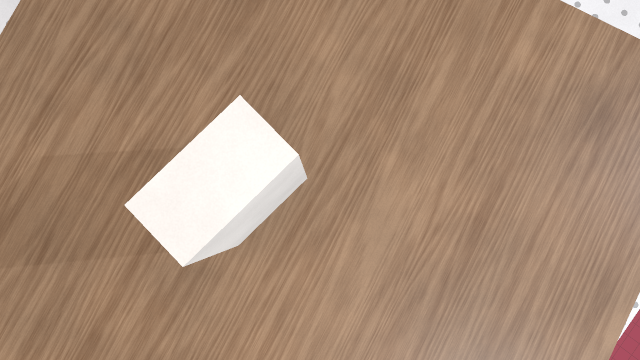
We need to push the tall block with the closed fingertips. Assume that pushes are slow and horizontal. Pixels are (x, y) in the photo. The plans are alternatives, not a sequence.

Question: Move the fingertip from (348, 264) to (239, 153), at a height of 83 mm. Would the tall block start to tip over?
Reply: Yes.

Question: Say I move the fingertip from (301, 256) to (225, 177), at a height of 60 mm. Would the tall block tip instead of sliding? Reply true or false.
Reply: true
